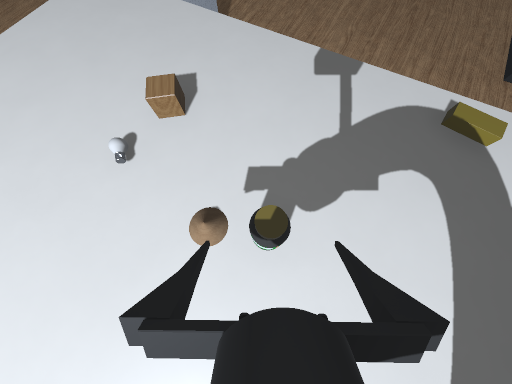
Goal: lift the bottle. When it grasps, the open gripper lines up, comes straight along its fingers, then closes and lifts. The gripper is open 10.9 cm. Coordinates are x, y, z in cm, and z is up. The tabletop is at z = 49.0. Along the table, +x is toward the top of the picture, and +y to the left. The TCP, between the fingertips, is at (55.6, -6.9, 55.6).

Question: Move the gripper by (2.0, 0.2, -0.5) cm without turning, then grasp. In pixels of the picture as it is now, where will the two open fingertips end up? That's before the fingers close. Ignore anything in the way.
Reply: (210, 221) and (328, 221)

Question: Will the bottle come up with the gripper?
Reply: Yes.
